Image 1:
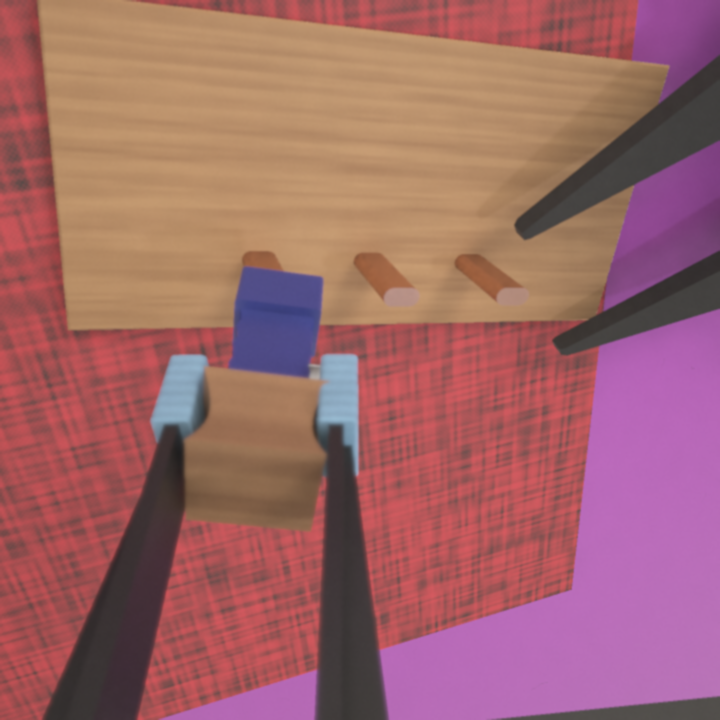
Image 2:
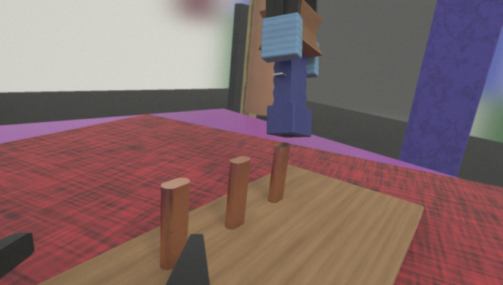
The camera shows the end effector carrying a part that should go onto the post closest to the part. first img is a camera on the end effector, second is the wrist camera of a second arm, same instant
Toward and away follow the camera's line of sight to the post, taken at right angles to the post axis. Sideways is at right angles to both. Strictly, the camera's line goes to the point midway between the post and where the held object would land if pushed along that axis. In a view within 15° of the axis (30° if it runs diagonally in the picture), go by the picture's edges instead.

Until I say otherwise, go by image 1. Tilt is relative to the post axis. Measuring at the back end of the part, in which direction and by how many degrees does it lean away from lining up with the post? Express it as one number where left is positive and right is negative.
+20°
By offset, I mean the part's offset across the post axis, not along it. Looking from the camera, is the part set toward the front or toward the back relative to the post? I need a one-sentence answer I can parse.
It is set toward the front.
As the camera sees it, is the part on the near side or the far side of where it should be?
the near side
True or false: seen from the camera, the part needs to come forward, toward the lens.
False
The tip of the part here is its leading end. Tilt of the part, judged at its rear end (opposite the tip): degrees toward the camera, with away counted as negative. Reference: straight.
-7°
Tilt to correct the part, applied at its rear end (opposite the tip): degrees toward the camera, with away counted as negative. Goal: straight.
7°
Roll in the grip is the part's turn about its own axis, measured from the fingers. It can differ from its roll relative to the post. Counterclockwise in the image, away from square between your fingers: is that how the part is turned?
No
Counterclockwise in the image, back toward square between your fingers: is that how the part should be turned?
Yes
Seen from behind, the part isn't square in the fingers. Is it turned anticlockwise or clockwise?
clockwise
